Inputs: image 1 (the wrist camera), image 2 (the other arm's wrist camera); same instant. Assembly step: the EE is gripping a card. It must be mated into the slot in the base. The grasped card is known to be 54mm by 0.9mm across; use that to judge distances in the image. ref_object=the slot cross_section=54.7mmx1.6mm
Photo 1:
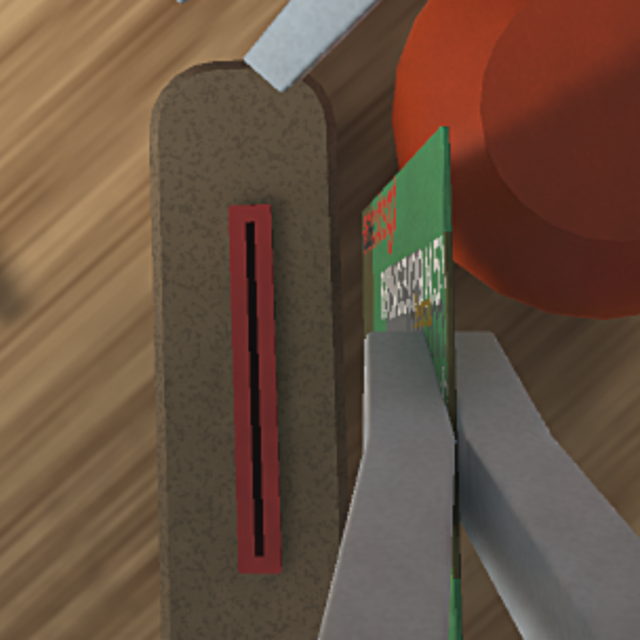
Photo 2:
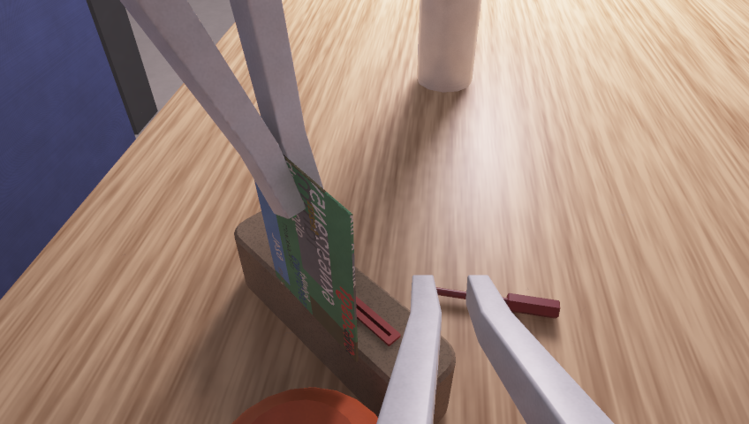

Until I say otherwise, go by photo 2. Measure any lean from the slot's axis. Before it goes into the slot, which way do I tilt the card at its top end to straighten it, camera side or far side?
Far side
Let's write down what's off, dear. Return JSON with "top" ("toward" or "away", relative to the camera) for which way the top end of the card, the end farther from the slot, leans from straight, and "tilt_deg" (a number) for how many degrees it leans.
{"top": "toward", "tilt_deg": 7}
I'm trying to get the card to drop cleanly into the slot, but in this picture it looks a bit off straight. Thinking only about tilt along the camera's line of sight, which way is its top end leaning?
Toward the camera
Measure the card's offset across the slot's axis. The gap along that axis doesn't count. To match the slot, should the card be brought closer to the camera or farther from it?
Farther
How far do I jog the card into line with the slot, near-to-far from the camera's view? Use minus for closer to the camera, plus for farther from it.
+12 mm
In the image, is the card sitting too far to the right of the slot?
No
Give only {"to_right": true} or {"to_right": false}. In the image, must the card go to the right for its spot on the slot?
{"to_right": true}
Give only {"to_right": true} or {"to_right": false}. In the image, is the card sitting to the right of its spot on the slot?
{"to_right": false}
